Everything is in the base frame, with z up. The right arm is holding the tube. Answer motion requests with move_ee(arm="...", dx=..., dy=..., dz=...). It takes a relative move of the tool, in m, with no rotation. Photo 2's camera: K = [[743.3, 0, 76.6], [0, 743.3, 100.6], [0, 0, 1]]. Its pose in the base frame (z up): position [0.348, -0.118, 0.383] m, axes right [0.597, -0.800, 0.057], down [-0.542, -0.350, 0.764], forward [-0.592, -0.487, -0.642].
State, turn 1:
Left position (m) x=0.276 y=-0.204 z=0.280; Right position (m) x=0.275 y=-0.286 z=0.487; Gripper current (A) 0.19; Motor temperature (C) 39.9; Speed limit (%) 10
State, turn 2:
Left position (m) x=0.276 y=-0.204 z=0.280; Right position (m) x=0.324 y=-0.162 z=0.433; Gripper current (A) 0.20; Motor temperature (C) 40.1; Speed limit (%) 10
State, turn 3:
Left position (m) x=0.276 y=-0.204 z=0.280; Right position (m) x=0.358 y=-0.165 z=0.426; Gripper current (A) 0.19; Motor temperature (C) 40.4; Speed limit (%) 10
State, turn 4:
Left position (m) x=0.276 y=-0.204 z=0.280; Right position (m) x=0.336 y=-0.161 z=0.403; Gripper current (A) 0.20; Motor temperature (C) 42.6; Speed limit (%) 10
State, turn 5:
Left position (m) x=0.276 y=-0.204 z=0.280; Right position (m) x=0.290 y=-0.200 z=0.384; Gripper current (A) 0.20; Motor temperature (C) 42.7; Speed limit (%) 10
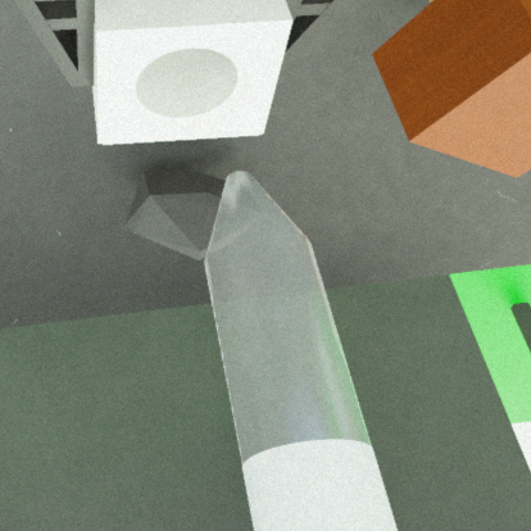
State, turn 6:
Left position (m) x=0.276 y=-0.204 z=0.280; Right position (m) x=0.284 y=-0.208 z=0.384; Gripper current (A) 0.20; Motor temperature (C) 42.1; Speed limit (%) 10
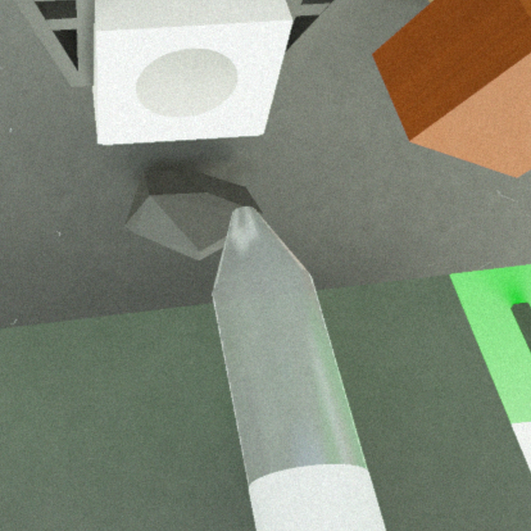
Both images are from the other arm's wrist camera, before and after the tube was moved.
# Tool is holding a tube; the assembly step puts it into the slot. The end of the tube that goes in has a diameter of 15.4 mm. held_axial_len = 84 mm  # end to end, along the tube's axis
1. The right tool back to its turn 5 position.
move_ee(arm="right", dx=0.006, dy=0.008, dz=0.000)
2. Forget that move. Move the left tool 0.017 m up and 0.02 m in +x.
move_ee(arm="left", dx=0.020, dy=0.000, dz=0.017)
